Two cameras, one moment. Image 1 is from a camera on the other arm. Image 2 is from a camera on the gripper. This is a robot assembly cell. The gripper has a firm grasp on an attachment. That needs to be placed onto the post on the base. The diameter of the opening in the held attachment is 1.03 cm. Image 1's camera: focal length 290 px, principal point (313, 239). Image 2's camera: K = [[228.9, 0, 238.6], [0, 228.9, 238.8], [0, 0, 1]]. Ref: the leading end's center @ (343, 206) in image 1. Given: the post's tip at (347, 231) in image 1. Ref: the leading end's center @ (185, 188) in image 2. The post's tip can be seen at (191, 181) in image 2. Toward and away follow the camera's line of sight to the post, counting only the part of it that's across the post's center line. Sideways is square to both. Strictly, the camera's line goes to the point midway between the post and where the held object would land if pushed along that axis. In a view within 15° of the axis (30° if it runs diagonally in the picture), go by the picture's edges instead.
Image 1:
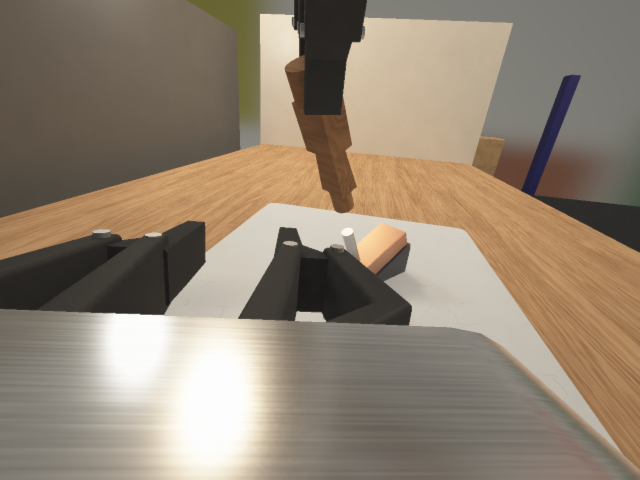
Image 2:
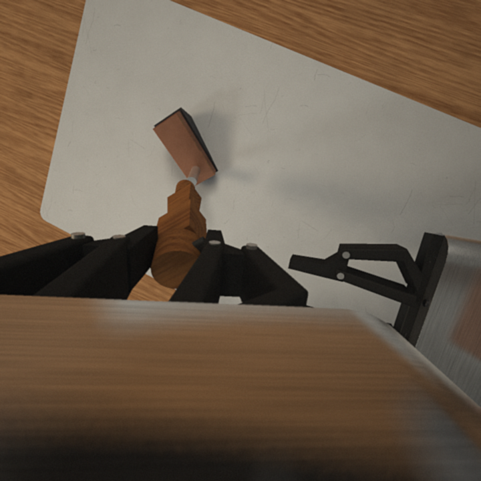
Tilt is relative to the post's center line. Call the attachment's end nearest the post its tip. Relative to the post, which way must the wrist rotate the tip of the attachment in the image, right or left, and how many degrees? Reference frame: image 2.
Right, 6 degrees
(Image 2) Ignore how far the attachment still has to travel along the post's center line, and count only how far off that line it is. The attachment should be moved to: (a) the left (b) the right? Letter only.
b
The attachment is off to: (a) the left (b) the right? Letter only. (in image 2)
a
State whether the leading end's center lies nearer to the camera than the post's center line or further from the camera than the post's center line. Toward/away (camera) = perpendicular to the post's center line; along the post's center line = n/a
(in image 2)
Nearer
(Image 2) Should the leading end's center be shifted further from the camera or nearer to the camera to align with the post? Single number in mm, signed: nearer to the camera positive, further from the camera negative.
-2.1
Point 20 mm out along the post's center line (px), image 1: (341, 212)
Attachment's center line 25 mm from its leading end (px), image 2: (184, 201)
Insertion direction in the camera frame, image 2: [-0.03, -0.56, 0.83]
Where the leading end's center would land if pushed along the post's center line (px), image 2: (189, 178)
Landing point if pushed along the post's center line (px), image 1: (350, 229)
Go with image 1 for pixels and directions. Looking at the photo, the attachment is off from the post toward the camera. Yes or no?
No
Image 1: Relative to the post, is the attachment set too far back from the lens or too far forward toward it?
Too far back from the lens, 1.7 mm.
